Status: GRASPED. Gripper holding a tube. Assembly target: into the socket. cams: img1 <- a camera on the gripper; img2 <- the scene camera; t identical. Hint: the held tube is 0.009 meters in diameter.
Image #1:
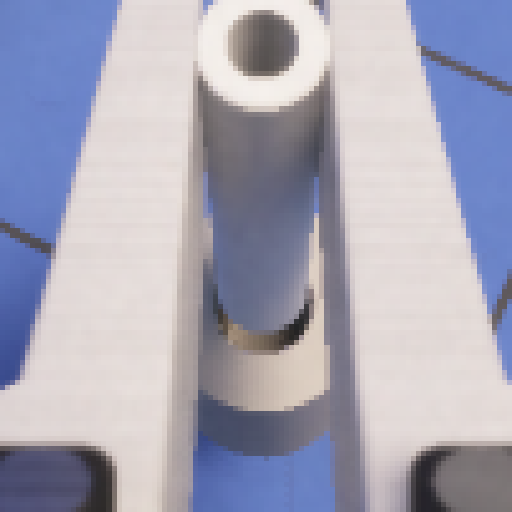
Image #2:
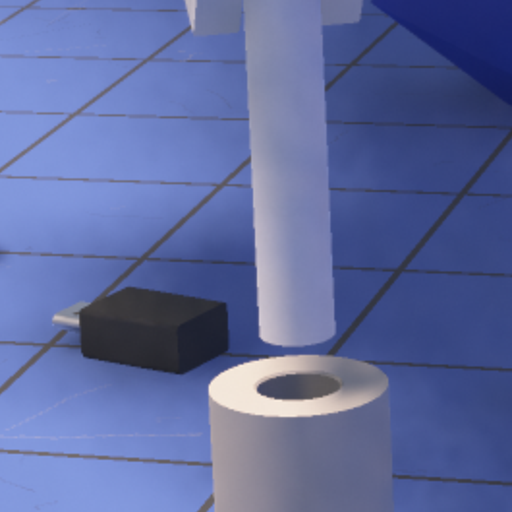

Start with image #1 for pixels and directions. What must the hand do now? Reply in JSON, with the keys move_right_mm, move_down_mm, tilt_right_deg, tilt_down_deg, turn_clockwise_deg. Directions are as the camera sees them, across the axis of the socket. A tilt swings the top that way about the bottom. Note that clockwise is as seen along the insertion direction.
{"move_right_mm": 0.2, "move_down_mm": 0.0, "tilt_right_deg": 0, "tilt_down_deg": 0, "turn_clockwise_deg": 0}
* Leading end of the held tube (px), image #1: [262, 287]
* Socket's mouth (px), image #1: [264, 302]
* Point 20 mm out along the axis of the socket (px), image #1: [264, 249]
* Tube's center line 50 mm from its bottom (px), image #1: [262, 110]
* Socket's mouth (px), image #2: [298, 385]
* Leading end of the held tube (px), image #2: [297, 333]
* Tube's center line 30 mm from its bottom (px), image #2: [286, 88]
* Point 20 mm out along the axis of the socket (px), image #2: [290, 223]
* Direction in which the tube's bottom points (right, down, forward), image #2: [0.05, 0.98, 0.21]
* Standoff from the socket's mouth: 6.4 mm
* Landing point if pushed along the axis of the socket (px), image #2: [299, 384]
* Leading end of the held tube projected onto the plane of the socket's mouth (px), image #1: [262, 303]
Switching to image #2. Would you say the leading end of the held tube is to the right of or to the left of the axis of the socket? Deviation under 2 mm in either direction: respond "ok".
ok
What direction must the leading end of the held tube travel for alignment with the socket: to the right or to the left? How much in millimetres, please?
Left, 0.2 mm
